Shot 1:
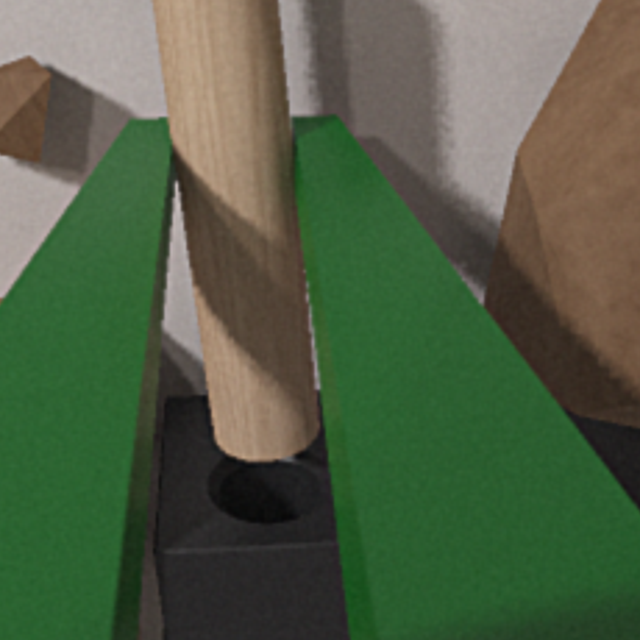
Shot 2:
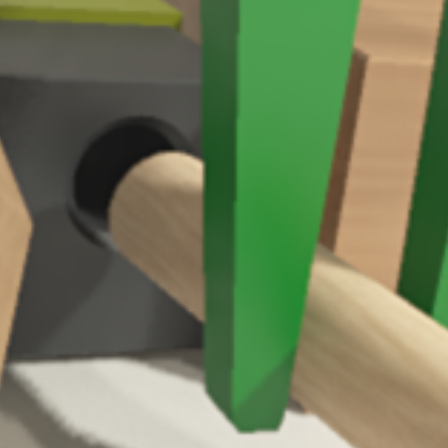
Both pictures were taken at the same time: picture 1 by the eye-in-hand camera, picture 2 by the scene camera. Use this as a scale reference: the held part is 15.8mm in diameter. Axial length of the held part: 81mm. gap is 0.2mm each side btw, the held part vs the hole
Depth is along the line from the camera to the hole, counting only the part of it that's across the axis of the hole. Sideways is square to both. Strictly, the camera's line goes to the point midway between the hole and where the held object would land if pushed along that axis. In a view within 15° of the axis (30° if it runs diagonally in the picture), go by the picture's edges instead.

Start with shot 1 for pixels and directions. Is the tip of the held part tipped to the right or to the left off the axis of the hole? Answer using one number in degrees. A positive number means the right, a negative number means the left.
3
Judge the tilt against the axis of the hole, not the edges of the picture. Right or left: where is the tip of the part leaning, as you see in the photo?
right
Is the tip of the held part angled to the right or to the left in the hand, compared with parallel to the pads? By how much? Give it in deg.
Right, 5 degrees
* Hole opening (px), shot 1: (269, 482)
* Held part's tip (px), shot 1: (267, 428)
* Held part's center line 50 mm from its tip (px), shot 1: (229, 117)
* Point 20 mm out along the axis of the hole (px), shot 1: (264, 377)
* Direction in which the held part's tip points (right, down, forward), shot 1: [0.10, 0.93, 0.36]
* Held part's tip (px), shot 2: (163, 209)
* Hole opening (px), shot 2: (131, 183)
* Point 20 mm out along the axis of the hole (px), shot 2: (193, 235)
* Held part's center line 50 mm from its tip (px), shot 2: (374, 370)
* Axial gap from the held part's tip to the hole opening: 11 mm
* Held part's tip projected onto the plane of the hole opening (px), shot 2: (131, 183)
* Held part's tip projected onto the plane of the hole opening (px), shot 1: (269, 482)
